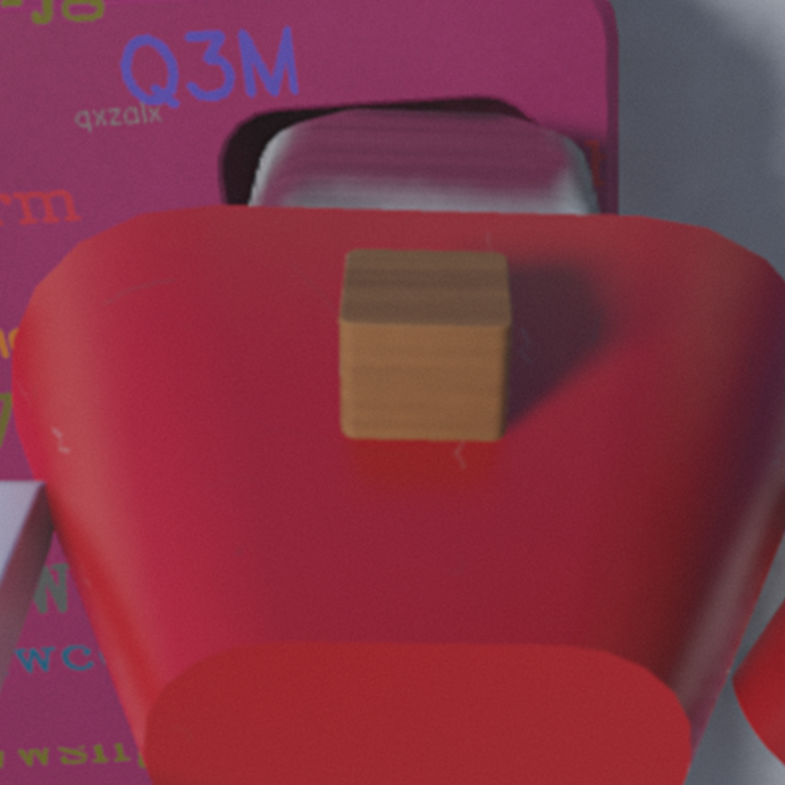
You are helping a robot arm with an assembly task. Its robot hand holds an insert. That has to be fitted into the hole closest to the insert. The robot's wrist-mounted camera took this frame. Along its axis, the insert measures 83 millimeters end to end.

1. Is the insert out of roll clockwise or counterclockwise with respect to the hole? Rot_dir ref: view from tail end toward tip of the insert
Clockwise

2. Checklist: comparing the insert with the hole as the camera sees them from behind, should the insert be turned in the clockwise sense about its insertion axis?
No

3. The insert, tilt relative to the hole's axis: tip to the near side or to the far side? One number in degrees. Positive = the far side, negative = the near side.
-2

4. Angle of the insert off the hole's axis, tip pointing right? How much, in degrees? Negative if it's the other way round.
0

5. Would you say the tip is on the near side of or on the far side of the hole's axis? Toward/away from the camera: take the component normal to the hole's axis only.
Near side

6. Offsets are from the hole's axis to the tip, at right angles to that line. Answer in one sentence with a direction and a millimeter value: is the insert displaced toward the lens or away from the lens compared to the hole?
It is displaced 2.8 mm toward the lens.

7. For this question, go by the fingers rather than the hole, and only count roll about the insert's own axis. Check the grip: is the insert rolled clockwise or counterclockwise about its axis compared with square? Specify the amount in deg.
1 degree clockwise

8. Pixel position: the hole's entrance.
(385, 186)

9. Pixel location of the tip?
(425, 161)

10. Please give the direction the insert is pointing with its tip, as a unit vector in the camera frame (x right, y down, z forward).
[-0.02, -0.59, 0.81]

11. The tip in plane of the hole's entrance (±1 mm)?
Yes

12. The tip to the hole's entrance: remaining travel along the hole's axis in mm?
0.4 mm

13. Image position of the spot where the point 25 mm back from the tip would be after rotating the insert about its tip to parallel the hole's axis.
(426, 265)

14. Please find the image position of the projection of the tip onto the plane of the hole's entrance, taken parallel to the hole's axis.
(425, 159)

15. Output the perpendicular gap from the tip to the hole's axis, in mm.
4.9
